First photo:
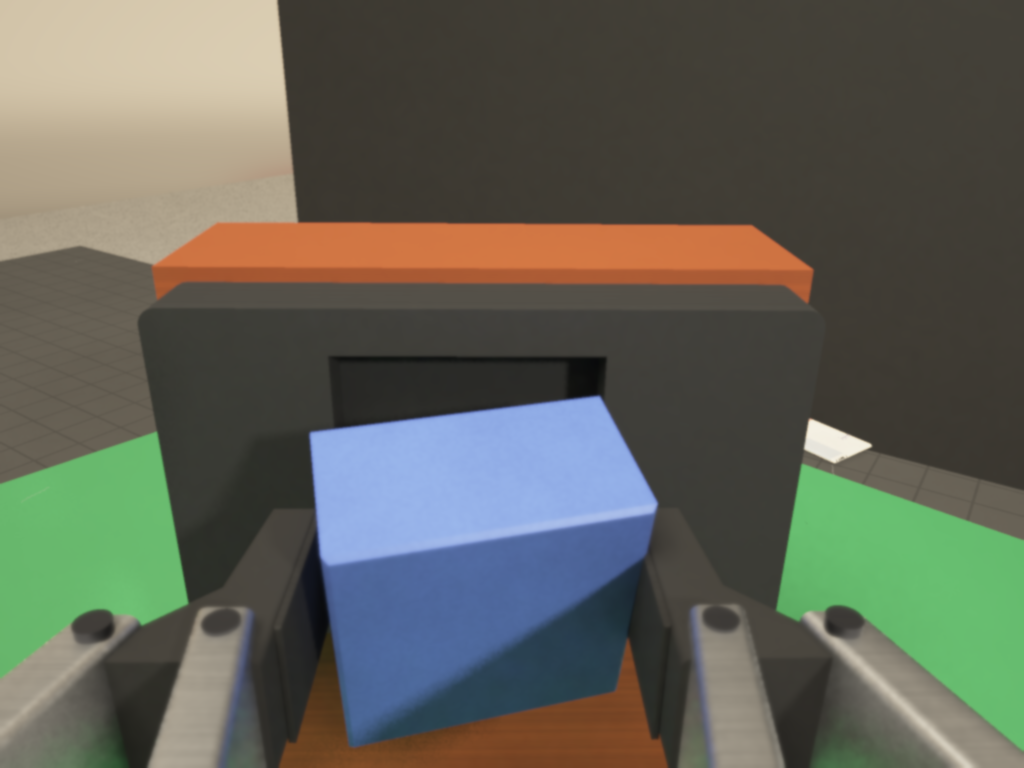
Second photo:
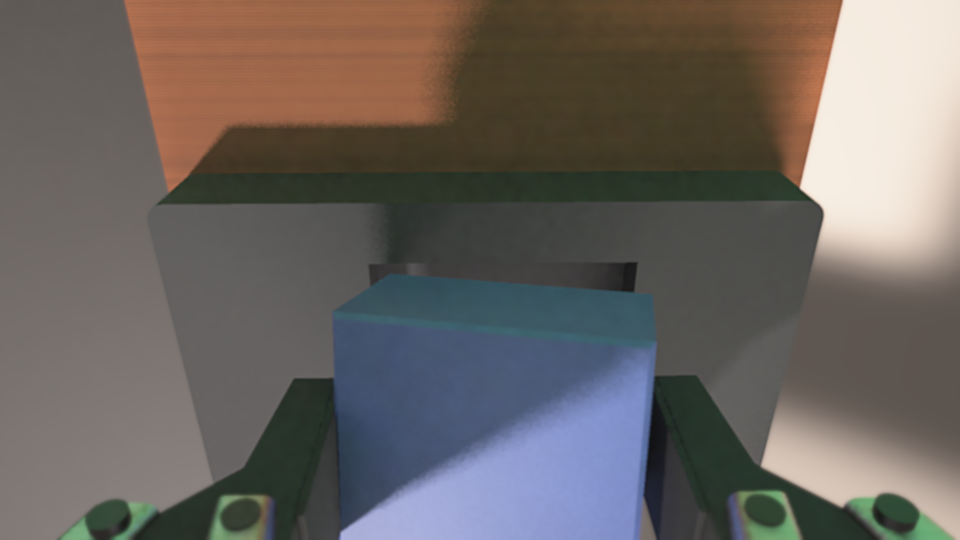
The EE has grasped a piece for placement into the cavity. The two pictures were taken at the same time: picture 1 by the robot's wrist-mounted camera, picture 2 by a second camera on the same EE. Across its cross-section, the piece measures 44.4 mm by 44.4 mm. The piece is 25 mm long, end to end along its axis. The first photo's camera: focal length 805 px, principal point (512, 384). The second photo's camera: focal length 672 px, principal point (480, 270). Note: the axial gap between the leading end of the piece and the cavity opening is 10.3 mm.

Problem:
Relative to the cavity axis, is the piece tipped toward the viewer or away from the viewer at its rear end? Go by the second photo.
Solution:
toward
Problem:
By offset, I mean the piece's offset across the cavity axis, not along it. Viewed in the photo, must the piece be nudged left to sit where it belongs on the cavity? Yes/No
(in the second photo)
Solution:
Yes
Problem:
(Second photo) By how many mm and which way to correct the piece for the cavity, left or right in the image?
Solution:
1.6 mm left
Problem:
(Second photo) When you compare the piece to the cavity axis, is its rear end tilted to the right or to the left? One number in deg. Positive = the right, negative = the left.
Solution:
-12
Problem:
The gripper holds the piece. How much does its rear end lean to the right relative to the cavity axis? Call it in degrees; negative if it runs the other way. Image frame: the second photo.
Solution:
-12
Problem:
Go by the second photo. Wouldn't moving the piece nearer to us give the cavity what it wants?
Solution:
No
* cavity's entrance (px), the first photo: (469, 478)
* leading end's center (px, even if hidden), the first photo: (458, 512)
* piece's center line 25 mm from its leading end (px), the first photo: (492, 636)
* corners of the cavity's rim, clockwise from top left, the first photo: (327, 355), (607, 356), (592, 584), (347, 585)
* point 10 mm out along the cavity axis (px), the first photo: (467, 507)
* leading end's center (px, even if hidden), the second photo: (512, 404)
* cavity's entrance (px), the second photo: (501, 373)
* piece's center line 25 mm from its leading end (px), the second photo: (481, 477)
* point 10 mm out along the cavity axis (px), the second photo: (503, 406)
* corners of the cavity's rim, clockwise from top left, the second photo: (368, 263), (637, 262), (613, 465), (386, 466)
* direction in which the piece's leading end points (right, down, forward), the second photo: [0.22, -0.22, 0.95]
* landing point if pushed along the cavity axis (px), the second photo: (509, 369)
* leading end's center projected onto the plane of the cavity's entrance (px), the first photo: (461, 481)
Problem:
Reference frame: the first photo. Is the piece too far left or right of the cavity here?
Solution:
left
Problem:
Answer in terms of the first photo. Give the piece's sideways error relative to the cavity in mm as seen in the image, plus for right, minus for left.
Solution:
-1.5 mm
